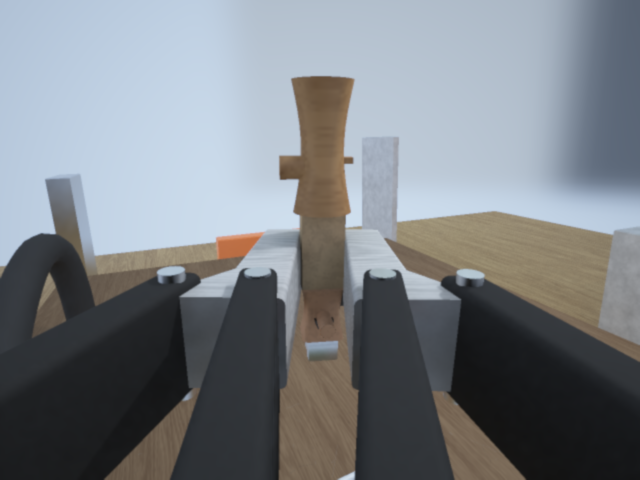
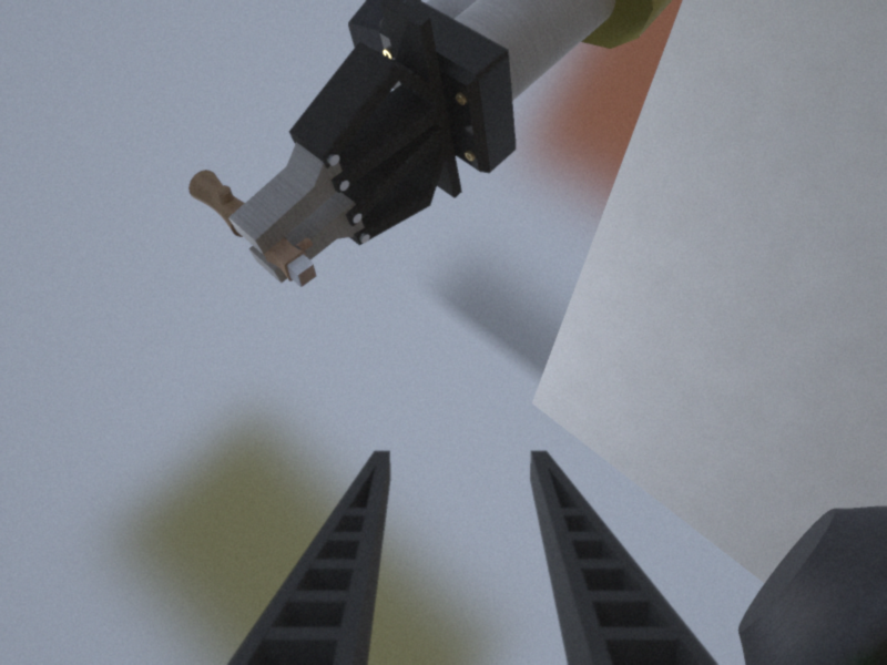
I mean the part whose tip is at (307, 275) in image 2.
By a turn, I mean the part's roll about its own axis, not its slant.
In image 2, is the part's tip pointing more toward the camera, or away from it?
toward
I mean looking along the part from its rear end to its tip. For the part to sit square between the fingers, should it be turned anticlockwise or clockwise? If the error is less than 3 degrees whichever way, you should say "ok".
clockwise
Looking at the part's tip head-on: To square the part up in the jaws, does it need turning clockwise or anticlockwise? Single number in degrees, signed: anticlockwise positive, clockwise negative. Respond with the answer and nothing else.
+9
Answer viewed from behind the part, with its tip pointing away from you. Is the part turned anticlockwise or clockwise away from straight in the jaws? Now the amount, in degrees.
anticlockwise, 9 degrees
